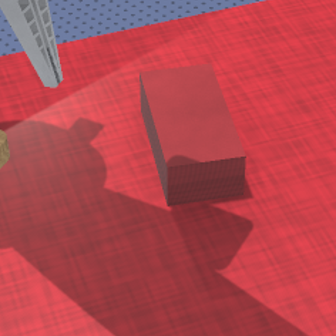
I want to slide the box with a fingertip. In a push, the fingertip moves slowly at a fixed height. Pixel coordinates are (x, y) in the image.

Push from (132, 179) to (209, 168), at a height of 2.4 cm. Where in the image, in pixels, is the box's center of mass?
(190, 131)

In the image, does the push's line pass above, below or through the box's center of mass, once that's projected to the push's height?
Below it

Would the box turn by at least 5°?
Yes.
